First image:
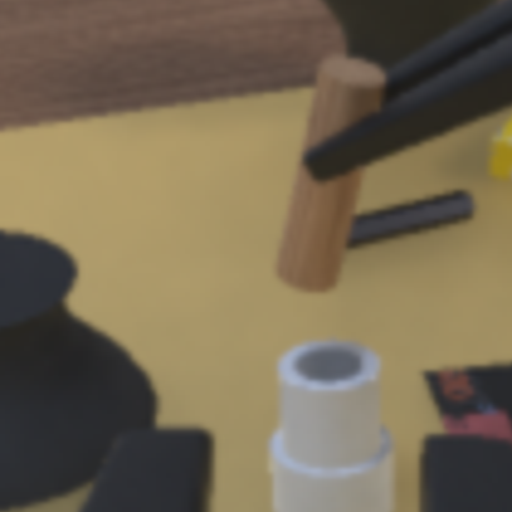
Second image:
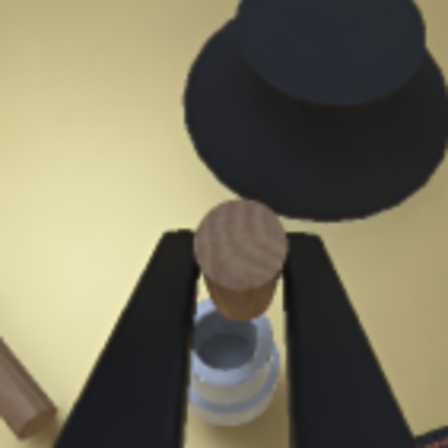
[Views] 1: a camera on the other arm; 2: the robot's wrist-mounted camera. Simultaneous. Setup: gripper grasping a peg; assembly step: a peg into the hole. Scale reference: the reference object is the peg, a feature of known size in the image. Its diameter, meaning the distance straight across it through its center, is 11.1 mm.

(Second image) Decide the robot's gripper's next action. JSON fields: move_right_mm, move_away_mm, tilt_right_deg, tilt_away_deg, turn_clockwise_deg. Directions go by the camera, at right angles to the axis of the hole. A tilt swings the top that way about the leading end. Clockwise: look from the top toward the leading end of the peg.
{"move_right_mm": -3.0, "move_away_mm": -4.0, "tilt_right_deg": 1, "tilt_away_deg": 13, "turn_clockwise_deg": 0}
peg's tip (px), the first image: [306, 275]
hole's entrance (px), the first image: [329, 363]
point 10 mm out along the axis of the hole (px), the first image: [328, 312]
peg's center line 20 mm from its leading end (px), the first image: [329, 173]
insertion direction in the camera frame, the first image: [0.02, 0.91, 0.41]
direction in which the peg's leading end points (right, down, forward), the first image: [-0.21, 0.87, 0.44]
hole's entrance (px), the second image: [225, 338]
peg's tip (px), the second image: [241, 288]
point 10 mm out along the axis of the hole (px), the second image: [224, 321]
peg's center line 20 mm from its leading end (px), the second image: [241, 269]
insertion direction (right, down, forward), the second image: [-0.03, 0.54, 0.84]
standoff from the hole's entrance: 16 mm
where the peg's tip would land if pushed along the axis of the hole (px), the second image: [241, 318]
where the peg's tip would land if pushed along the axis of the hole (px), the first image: [308, 354]
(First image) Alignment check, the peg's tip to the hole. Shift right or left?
right
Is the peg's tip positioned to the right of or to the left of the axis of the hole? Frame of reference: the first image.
left
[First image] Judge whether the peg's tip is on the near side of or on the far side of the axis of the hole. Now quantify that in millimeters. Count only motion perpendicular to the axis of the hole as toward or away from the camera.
3 mm to the far side
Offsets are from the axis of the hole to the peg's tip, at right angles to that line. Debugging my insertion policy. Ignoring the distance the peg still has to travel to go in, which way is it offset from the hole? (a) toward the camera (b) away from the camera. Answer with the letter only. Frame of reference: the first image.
b
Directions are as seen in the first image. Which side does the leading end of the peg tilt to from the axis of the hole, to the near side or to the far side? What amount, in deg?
3° to the far side
